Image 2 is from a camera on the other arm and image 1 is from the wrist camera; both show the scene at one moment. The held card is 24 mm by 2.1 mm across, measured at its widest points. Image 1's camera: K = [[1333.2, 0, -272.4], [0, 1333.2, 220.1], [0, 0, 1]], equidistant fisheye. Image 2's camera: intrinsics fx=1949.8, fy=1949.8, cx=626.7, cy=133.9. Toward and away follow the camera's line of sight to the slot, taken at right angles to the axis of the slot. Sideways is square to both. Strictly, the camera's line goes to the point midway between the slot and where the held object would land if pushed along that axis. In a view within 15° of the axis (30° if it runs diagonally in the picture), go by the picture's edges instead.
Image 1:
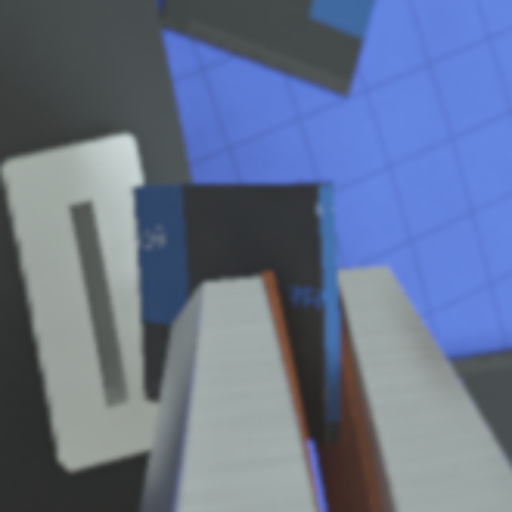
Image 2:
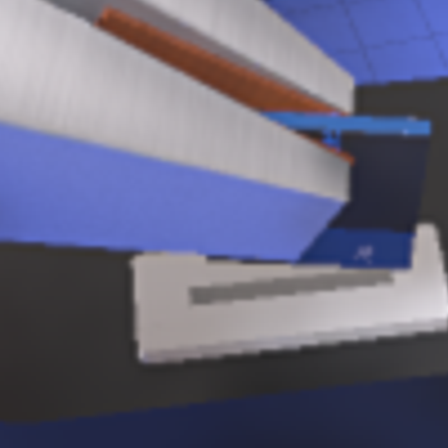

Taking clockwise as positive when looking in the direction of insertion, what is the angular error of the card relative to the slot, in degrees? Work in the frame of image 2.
9°
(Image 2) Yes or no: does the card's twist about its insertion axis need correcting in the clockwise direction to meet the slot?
No
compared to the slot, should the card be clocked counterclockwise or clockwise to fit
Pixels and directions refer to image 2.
counterclockwise
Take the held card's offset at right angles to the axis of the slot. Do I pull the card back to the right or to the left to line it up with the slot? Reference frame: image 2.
left
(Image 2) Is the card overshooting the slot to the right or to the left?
right
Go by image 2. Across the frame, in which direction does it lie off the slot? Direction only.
right
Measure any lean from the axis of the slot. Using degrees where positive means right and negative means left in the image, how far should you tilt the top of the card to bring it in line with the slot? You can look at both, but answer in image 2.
-2°
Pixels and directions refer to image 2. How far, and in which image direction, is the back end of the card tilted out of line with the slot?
2° to the right
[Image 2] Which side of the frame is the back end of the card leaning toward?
Right
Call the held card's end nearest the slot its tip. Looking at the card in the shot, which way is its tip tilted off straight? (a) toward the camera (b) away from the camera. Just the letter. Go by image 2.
b
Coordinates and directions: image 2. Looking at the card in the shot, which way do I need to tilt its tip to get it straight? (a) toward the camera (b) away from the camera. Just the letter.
a
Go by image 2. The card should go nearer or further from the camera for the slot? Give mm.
Further, 3.2 mm.
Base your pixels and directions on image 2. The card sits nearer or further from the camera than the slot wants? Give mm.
Nearer, 3.2 mm.
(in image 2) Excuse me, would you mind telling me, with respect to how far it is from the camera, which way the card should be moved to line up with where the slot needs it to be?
Farther from the camera
